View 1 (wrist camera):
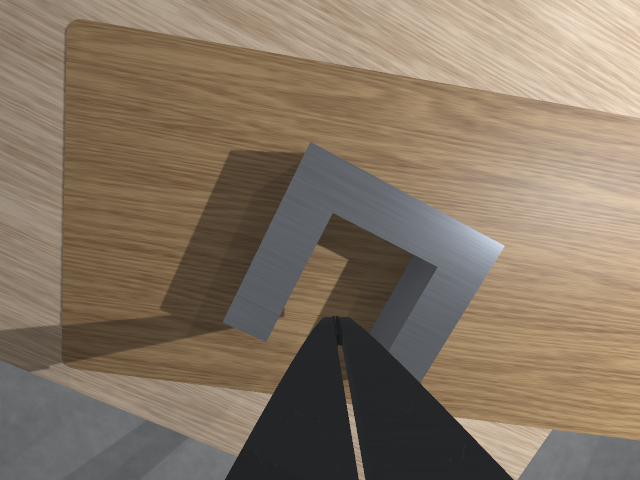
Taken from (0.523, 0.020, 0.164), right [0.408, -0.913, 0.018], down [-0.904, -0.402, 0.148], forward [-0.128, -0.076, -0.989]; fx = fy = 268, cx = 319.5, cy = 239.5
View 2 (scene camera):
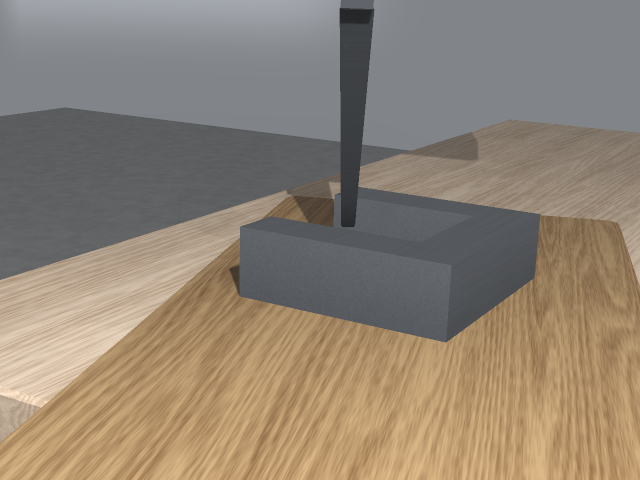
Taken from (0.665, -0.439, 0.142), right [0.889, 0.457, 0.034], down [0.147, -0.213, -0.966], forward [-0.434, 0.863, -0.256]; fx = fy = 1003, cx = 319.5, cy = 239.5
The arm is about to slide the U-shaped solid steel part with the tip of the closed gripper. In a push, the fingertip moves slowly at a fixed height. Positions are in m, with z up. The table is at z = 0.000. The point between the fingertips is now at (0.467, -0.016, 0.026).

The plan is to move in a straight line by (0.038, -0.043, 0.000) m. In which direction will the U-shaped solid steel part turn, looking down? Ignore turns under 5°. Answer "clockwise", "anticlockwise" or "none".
anticlockwise

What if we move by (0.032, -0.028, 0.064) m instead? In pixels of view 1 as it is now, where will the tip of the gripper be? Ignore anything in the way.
(478, 359)

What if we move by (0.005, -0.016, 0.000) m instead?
(366, 324)

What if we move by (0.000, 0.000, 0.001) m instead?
(335, 322)

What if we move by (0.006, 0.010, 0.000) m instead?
(322, 305)

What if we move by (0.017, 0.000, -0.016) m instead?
(345, 284)
